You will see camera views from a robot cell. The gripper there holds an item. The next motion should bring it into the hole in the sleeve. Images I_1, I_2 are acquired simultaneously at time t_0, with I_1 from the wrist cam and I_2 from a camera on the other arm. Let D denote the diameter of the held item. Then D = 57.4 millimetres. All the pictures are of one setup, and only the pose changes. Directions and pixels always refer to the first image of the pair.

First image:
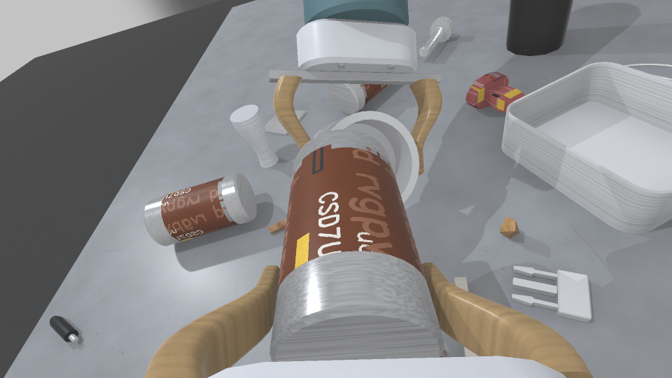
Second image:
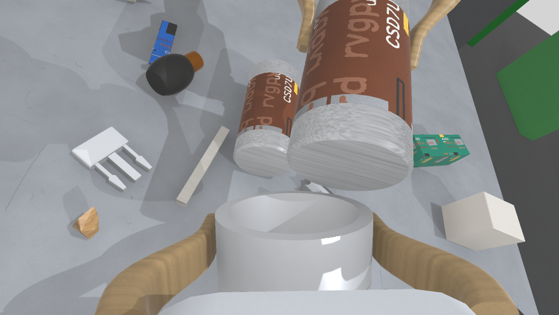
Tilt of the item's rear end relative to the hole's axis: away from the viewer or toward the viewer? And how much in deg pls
10° toward
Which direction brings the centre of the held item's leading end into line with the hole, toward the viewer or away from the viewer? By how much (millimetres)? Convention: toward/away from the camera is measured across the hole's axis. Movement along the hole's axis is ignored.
25 mm away
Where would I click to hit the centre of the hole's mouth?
[371, 165]
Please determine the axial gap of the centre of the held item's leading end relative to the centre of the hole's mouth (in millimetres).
18

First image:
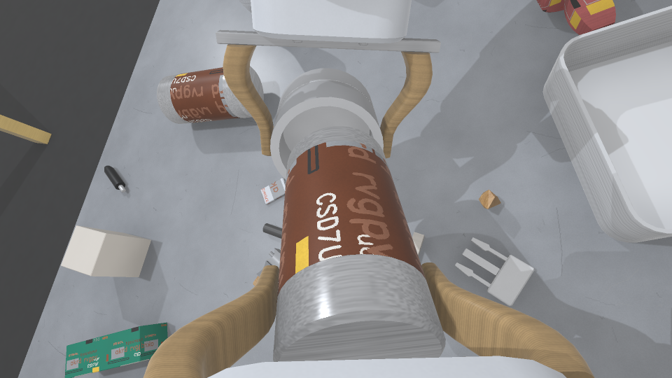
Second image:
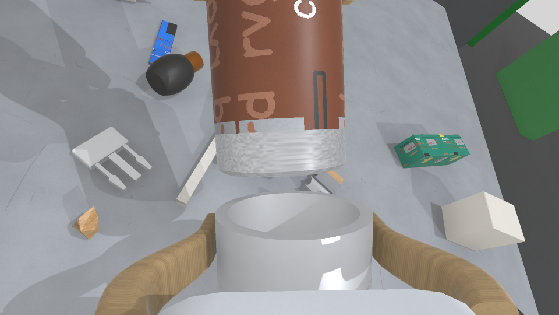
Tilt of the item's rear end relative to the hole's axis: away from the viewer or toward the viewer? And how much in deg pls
2° away
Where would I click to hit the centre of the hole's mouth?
[327, 151]
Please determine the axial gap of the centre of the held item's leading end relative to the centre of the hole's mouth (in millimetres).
20

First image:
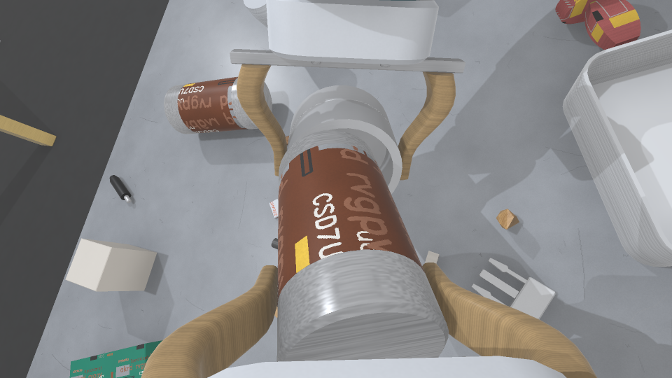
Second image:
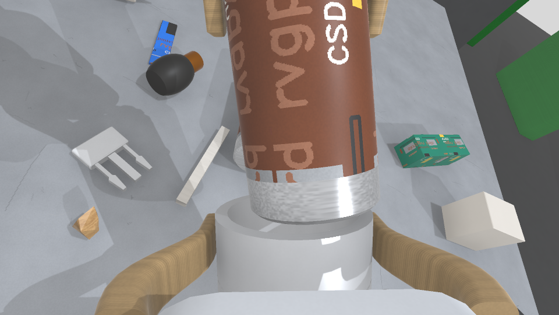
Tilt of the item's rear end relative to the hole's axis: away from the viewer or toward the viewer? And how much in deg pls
0°
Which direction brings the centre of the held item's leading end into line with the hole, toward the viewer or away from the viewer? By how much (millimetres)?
4 mm away
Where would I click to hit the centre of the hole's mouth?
[343, 173]
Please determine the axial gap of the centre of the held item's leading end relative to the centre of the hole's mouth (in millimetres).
4
